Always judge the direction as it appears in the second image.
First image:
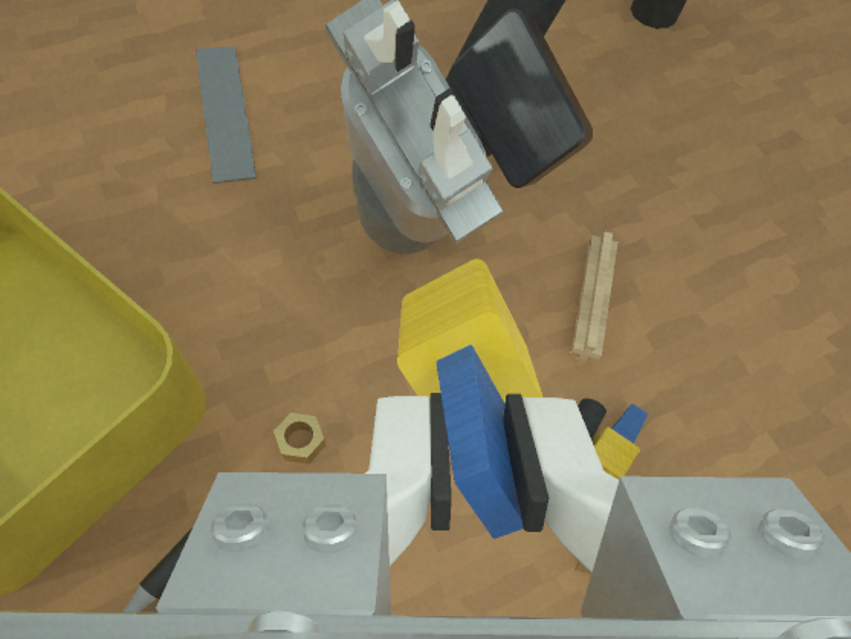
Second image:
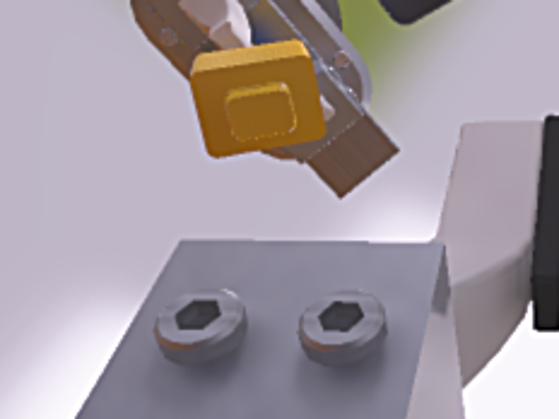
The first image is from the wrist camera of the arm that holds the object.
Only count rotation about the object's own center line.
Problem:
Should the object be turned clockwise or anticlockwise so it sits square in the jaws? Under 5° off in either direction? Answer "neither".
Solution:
Anticlockwise
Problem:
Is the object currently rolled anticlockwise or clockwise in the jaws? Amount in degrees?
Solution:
Clockwise, 30°
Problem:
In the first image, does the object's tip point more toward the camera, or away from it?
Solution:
Away
